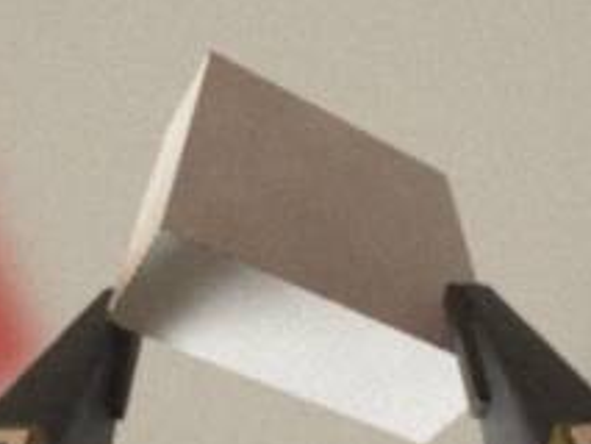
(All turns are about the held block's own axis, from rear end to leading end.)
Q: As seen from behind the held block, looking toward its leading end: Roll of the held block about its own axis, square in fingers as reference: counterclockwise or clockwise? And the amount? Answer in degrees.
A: 31° clockwise
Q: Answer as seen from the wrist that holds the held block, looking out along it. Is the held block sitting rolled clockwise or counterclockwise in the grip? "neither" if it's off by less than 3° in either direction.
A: Clockwise
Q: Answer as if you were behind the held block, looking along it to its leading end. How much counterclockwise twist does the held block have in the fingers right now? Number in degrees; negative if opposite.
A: -31
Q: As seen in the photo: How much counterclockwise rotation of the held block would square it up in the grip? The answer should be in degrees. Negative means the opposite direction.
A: 31
